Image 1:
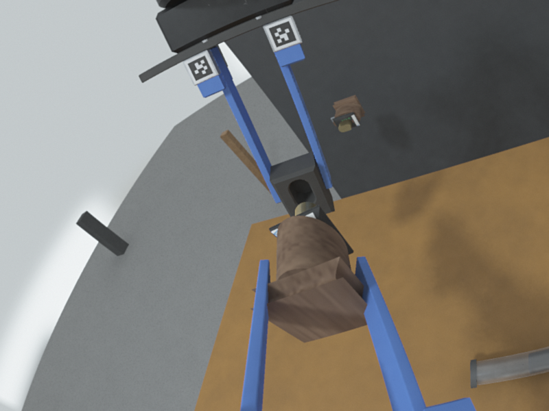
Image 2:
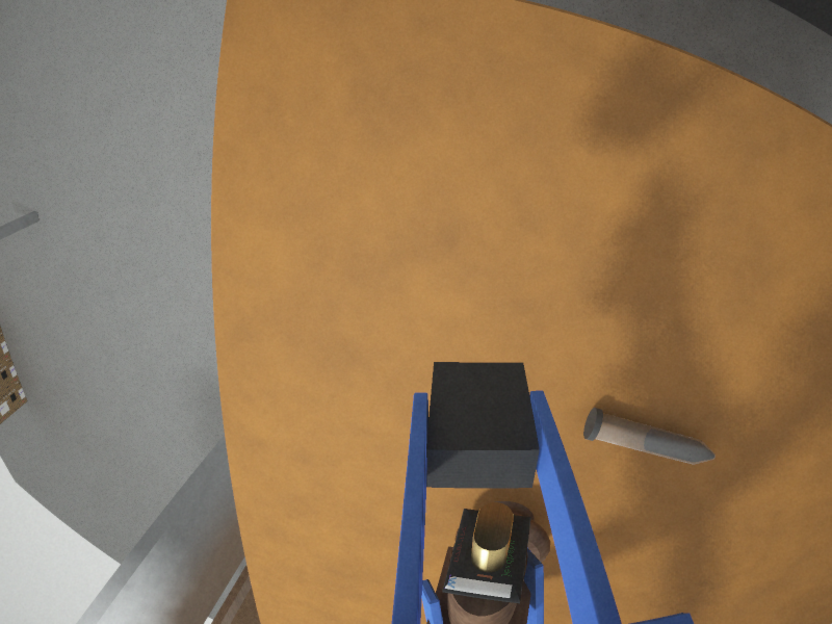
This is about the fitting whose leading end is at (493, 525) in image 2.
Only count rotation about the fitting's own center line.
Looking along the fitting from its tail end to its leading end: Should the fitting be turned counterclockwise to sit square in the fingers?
no

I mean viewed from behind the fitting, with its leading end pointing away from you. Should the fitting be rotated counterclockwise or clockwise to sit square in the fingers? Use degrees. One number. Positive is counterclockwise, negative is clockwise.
-32

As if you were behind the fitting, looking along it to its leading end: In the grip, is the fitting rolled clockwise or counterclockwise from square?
counterclockwise

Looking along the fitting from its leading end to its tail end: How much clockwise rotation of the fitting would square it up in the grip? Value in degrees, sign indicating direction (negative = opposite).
-32
